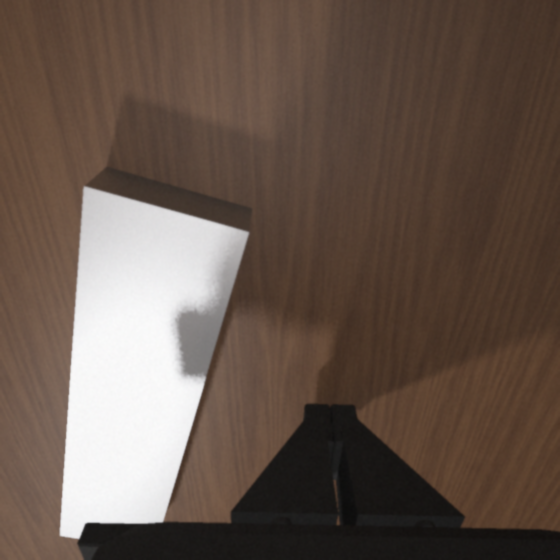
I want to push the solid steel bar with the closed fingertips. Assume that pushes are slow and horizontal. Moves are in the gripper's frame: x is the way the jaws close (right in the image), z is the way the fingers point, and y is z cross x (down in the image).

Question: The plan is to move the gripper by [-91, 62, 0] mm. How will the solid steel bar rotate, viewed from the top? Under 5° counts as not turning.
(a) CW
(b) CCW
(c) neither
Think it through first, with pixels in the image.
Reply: The push goes from [327, 422] to [103, 514].
In the image, it goes mostly left.
The center of mass is at [136, 405].
The push's line passes below the center of mass.
Pushing left, below the center of mass, turns it clockwise.
Answer: a
